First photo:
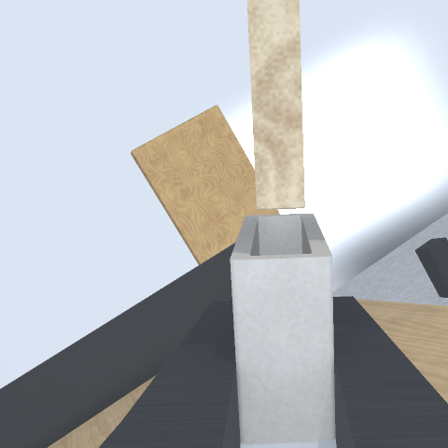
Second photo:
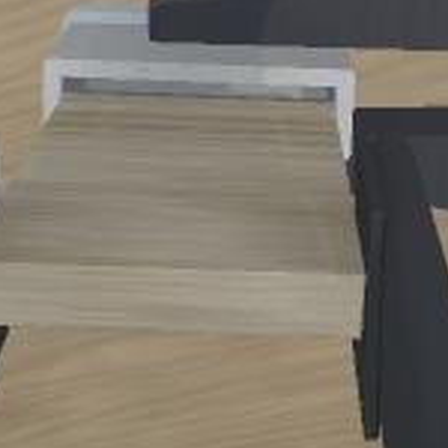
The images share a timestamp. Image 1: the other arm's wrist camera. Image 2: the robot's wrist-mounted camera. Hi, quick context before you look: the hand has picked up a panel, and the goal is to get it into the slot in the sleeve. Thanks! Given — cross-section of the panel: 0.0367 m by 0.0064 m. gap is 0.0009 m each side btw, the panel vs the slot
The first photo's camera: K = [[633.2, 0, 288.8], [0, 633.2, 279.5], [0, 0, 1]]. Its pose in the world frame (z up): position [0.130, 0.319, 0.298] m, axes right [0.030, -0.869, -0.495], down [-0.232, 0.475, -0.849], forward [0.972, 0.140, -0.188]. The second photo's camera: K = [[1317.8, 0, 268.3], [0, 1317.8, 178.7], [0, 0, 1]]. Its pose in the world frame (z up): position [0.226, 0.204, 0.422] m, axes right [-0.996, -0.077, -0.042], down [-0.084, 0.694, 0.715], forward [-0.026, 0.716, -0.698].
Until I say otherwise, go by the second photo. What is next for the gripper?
It's lined up and straight, so slide it straight in.
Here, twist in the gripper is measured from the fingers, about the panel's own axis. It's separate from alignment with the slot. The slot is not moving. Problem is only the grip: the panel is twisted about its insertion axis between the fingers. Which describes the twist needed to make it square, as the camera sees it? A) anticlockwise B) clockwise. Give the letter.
A
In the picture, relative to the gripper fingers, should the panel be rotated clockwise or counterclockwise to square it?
It should be rotated counterclockwise.
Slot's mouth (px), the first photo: (280, 231)
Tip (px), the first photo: (280, 195)
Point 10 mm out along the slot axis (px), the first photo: (277, 169)
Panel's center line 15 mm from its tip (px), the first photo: (276, 97)
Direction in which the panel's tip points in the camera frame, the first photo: [0.03, 0.97, 0.23]
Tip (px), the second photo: (198, 120)
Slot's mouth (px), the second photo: (198, 110)
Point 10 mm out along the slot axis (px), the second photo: (194, 129)
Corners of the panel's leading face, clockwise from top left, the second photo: (63, 92), (333, 102), (331, 147), (64, 137)
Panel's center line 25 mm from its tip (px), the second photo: (187, 176)
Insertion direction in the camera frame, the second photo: [0.00, -0.31, 0.95]
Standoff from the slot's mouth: 6 mm
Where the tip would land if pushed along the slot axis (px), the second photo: (200, 108)
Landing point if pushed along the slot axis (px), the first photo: (281, 232)
